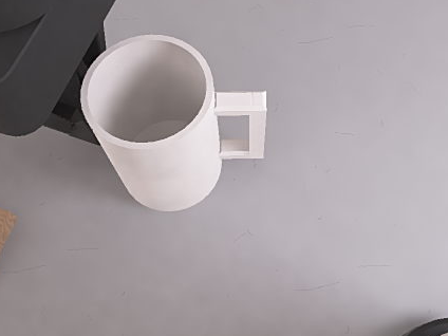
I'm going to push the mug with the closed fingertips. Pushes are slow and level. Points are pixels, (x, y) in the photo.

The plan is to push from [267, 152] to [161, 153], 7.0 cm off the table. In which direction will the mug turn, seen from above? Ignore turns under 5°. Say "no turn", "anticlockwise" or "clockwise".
clockwise
